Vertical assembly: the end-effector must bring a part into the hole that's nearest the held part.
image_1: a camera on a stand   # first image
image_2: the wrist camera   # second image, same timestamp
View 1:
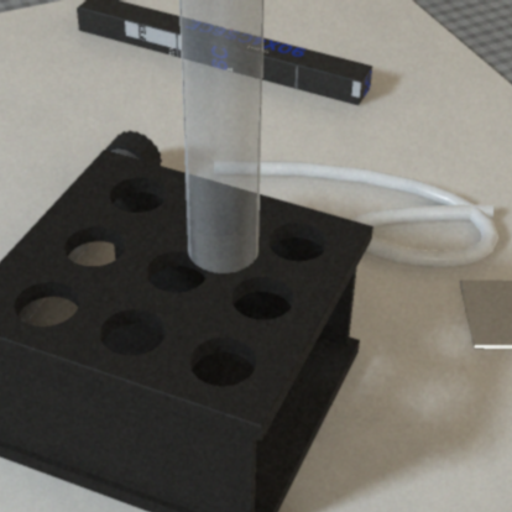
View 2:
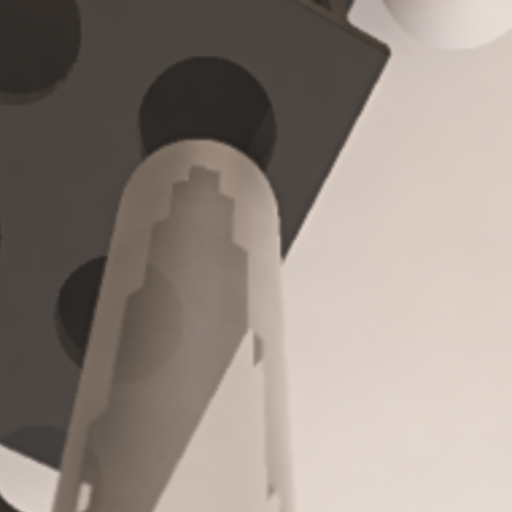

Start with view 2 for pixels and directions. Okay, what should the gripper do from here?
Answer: It's lined up and straight, so push it straight in.
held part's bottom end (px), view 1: [223, 252]
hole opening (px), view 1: [223, 361]
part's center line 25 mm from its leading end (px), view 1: [222, 174]
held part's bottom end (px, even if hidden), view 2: [198, 222]
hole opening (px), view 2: [206, 132]
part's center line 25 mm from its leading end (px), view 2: [192, 297]
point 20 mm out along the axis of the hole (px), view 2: [203, 173]
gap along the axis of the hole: 0.0412 m
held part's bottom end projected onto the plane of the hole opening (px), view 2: [204, 130]
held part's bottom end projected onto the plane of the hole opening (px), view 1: [224, 360]

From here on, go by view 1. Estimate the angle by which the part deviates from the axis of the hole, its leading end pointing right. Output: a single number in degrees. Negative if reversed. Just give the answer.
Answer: 0
